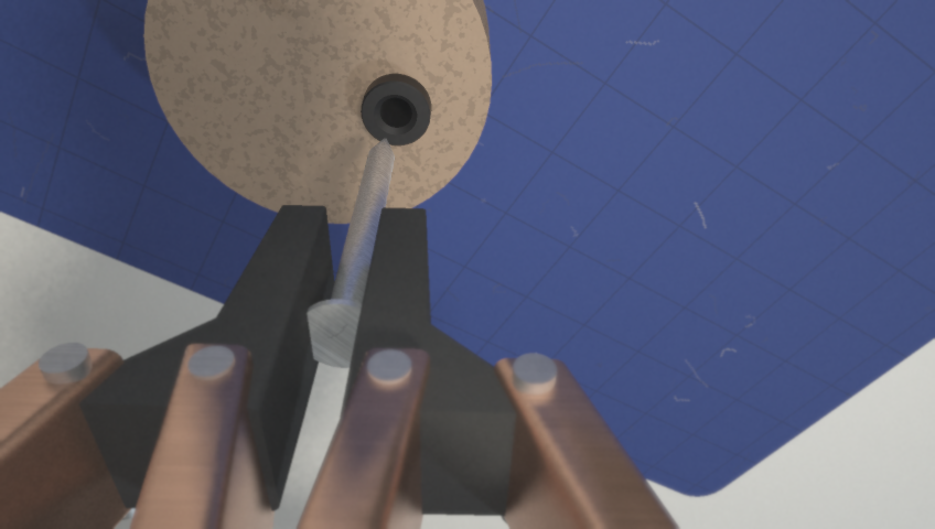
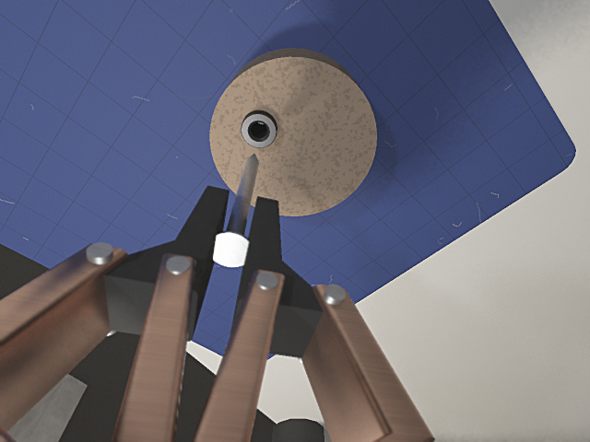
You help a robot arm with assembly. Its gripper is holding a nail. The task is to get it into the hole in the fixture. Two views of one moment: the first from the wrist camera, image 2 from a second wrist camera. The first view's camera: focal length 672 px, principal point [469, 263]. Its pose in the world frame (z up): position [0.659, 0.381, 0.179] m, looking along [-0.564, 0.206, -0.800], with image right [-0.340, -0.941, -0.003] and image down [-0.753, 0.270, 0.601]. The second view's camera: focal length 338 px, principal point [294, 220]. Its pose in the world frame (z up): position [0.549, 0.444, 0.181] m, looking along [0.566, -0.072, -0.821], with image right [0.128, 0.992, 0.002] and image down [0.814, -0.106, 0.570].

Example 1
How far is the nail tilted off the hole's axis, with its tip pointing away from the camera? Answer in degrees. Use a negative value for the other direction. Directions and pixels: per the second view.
-1

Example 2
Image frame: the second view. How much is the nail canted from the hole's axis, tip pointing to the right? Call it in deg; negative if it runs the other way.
0

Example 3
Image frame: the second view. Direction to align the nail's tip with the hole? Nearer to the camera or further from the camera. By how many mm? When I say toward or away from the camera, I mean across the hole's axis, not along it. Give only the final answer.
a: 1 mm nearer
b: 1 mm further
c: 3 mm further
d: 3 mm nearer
d

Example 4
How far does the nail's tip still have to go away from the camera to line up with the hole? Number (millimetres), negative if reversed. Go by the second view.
-3
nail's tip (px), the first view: [385, 139]
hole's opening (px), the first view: [395, 115]
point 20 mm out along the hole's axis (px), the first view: [387, 154]
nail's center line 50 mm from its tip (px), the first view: [352, 284]
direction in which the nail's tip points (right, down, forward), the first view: [0.00, -0.59, 0.81]
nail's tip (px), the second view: [254, 154]
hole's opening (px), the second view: [258, 131]
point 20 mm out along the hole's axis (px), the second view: [254, 148]
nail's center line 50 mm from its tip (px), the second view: [237, 224]
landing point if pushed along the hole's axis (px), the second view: [258, 137]
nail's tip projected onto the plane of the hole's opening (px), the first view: [393, 103]

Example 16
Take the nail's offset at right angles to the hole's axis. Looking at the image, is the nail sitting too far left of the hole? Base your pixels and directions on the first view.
Yes

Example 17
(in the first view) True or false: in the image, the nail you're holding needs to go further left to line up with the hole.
False
